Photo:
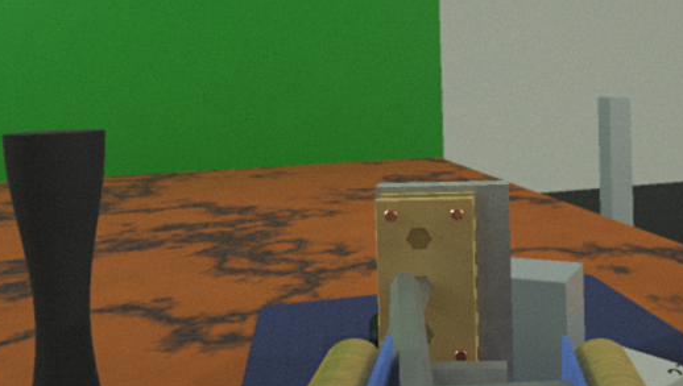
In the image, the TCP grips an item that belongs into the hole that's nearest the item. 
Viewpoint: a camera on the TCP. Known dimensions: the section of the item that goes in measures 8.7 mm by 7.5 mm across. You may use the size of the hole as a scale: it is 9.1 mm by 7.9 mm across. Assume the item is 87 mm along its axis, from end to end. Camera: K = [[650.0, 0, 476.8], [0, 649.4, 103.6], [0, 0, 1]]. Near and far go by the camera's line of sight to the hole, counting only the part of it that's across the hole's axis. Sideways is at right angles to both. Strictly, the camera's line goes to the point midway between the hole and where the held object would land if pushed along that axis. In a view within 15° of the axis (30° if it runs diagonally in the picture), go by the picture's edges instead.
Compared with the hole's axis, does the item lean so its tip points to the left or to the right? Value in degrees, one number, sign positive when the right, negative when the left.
-8
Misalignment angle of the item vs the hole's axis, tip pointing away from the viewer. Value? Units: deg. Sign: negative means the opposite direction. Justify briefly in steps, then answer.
Tip at (404, 284)
50 mm back along its center line: (408, 346)
If it were straight, that would be at (372, 350)
The difference has a component of 19.8 px toward the viewer
At about 4.38 px/mm, that's 19.8 / 4.38 = 4.5 mm
Its tail end leans asin(4.5 / 50) = 5° that way, so its tip points away from the viewer
So: +5
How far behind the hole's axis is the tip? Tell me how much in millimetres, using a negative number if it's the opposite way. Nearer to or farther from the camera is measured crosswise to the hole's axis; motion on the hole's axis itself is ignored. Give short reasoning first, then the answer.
Tip at (404, 284), hole at (418, 239)
Gap along the axis ≈ 26.2 mm
Pushed straight in, it lands at (416, 261)
Its miss has a component of 21.1 px away from the viewer
Scale that way ≈ 2.9 px/mm
Offset = 21.1 / 2.9 = 7.3 mm
So: +7.3
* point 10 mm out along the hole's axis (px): (414, 246)
